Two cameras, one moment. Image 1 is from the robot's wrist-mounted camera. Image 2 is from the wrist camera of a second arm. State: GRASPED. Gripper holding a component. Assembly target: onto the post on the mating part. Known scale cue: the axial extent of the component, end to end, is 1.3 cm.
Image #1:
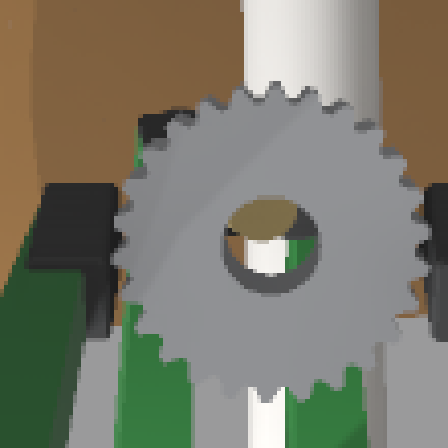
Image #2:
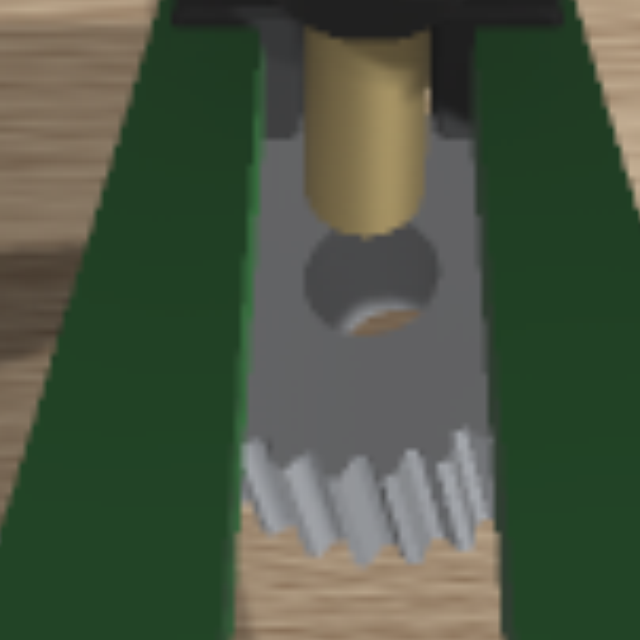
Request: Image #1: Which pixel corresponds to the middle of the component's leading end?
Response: (271, 228)

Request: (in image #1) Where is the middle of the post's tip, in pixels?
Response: (262, 205)

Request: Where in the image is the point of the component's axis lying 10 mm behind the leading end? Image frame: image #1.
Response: (271, 242)

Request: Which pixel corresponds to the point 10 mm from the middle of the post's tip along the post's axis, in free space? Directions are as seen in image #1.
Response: (277, 215)

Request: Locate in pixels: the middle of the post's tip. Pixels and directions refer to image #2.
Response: (364, 185)

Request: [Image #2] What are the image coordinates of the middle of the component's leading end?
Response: (371, 274)

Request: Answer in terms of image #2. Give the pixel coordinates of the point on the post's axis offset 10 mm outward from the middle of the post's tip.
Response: (363, 264)

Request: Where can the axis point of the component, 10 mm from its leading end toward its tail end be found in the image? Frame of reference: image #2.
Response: (391, 347)

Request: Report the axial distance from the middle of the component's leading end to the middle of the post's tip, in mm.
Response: 9 mm

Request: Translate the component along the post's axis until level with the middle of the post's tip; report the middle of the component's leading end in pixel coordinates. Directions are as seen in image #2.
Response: (372, 202)

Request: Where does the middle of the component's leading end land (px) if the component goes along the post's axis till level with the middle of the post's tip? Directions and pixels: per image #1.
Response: (257, 218)

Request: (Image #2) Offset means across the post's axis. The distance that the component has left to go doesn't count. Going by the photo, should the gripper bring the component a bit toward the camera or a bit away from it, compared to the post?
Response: A bit away from the camera, 1 mm.

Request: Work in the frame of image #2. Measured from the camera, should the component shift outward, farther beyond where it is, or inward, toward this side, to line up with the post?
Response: Outward

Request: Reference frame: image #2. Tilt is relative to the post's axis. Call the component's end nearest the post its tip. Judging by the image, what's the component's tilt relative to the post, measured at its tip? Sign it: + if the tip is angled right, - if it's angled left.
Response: -10°

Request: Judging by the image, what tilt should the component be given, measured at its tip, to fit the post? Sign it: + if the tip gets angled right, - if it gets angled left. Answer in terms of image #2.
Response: 10°
